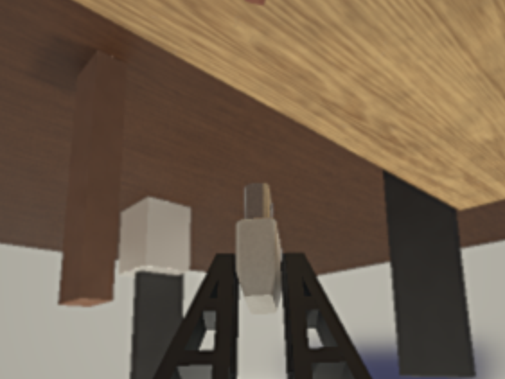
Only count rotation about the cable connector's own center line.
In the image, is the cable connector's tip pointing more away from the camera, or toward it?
away
